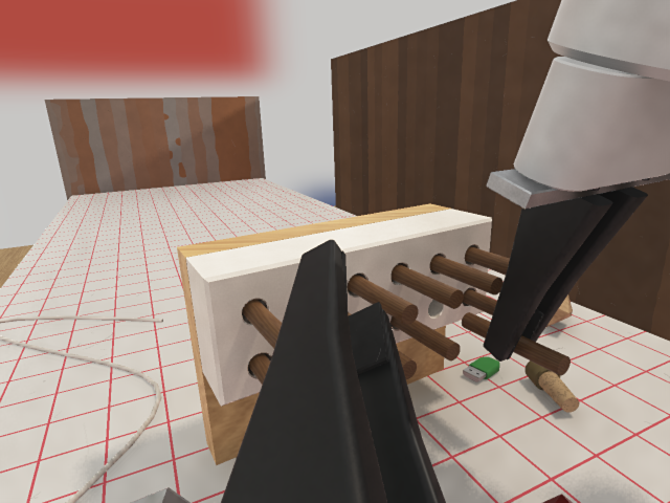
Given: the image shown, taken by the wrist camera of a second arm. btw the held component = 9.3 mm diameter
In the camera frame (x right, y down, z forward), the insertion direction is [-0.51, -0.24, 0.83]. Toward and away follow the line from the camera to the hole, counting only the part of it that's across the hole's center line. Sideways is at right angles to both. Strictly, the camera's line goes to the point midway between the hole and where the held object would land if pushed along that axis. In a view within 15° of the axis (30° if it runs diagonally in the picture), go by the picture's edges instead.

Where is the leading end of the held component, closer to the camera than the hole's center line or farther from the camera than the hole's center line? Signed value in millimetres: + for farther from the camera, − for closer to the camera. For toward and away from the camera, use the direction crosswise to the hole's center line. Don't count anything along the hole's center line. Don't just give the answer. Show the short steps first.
Leading end at [467, 320], hole at [436, 308]
Gap along the axis ≈ 20.7 mm
Pushed straight in, it lands at [441, 307]
Its miss has a component of 3.9 px farther from the camera
Scale that way ≈ 1.11 px/mm
Offset = 3.9 / 1.11 = 3.5 mm
So: 3.5
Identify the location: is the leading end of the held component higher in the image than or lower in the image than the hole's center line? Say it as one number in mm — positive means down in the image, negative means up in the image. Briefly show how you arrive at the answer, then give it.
Leading end at [467, 320], hole at [436, 308]
Gap along the axis ≈ 20.7 mm
Pushed straight in, it lands at [441, 307]
Its miss has a component of 2.7 px up in the image
Scale that way ≈ 1.66 px/mm
Offset = 2.7 / 1.66 = 1.6 mm
So: -1.6
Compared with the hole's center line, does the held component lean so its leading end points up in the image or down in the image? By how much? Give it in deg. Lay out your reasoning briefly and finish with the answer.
Leading end at [467, 320]
50 mm back along its center line: [549, 359]
If it were straight, that would be at [549, 360]
The difference has a component of 1.6 px up in the image
At about 2.15 px/mm, that's 1.6 / 2.15 = 0.7 mm
Its rear end leans asin(0.7 / 50) = 1° that way, so its leading end points down in the image
So: Down, 1°
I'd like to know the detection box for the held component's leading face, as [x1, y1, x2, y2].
[461, 312, 473, 328]
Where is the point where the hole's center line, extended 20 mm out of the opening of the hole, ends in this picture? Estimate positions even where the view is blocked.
[461, 320]
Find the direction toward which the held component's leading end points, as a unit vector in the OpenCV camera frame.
[-0.50, -0.22, 0.84]
